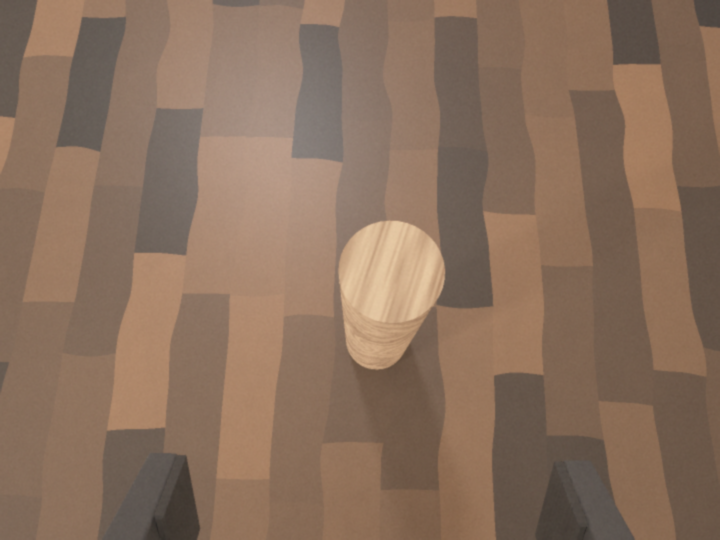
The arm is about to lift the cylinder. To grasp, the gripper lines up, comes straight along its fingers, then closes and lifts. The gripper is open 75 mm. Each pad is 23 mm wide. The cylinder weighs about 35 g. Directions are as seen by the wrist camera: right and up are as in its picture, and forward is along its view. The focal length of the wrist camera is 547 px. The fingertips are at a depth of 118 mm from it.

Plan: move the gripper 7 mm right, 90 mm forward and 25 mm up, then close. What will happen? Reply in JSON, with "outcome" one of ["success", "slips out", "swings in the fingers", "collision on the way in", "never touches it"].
{"outcome": "success"}

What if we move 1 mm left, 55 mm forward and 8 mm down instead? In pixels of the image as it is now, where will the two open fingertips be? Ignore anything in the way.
(242, 447) and (480, 451)

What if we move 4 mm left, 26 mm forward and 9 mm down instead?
(209, 484) and (494, 489)
